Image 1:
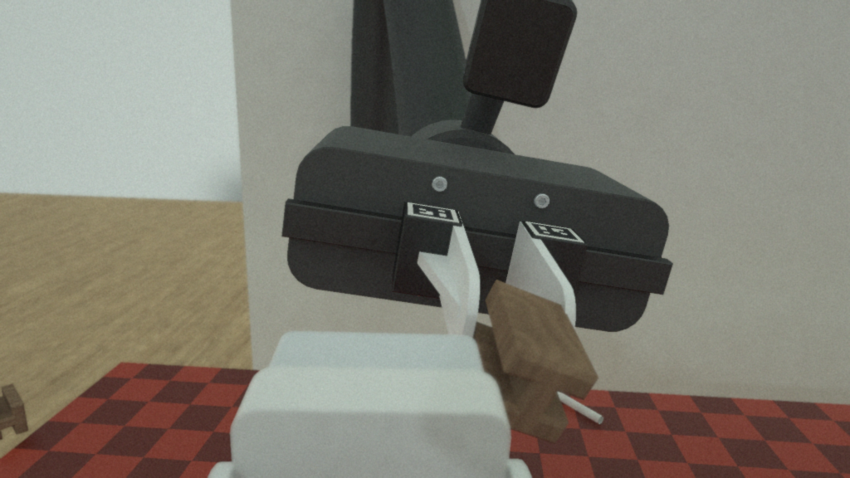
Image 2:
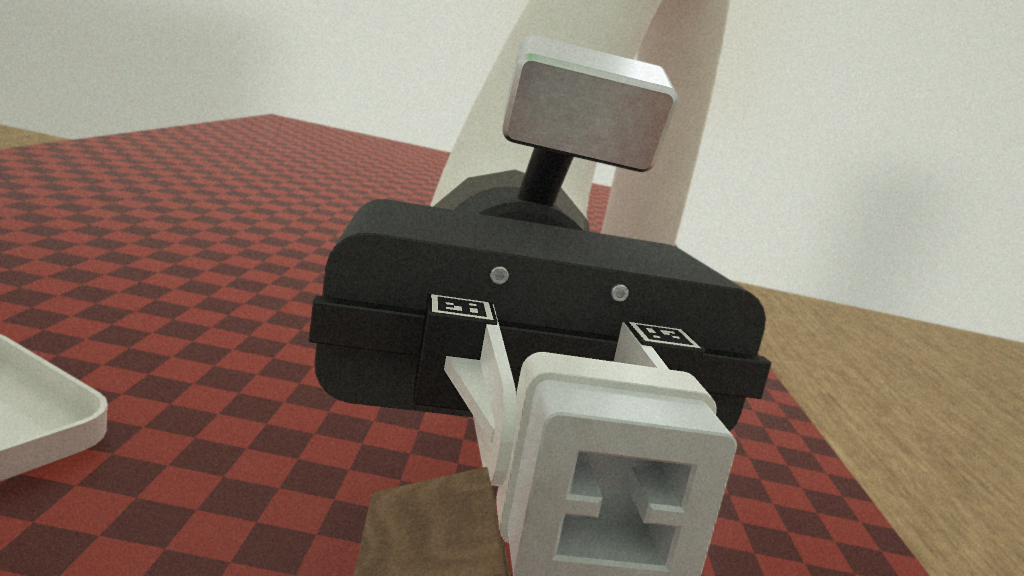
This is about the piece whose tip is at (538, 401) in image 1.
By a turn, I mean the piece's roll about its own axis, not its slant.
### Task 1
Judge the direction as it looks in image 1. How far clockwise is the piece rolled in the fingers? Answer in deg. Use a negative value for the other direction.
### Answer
+14
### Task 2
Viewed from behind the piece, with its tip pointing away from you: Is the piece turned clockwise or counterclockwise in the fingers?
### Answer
Counterclockwise
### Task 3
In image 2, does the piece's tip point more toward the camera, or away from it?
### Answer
Away
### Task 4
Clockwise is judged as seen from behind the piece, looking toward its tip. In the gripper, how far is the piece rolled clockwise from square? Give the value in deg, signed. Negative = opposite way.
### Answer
-14
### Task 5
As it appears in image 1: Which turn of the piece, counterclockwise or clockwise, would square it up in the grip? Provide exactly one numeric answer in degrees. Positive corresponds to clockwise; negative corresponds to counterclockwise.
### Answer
-14
